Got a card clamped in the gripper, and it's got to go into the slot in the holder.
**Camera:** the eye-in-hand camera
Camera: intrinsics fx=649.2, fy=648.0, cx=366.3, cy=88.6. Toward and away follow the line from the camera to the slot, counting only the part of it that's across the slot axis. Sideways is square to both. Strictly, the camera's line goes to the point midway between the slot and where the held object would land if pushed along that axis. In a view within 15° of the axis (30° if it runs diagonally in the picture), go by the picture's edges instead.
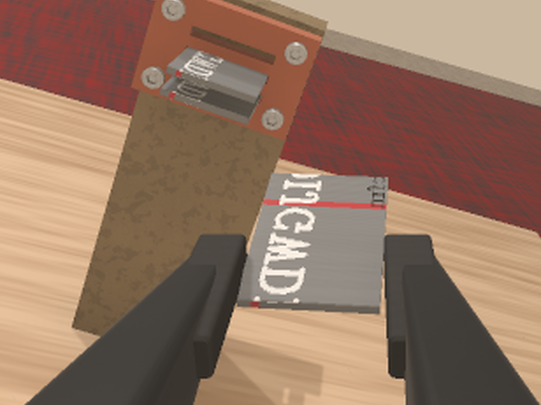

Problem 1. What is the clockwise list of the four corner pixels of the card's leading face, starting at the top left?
[271, 172], [388, 176], [388, 184], [272, 179]
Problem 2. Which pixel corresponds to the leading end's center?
[329, 178]
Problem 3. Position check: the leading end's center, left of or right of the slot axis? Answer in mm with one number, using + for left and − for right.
-34
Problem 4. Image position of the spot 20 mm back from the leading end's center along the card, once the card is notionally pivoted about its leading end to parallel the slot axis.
[323, 227]
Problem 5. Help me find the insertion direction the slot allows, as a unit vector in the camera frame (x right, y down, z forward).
[0.00, -0.30, 0.95]
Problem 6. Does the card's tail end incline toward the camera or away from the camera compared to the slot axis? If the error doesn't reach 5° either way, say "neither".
away
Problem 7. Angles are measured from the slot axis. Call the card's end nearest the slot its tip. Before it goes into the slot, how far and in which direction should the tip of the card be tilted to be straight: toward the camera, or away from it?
16.4° away from the camera
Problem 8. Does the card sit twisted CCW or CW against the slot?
It sits twisted 20.7° CCW.
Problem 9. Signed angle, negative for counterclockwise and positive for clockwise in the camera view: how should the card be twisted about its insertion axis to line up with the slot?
20.7°
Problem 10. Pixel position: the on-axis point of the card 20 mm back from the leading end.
[316, 252]
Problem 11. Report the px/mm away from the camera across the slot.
3.4
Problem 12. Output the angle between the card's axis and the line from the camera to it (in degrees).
42.0°
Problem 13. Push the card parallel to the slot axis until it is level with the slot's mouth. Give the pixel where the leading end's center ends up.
[340, 93]
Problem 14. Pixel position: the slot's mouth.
[233, 45]
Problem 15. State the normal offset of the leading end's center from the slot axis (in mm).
34 mm
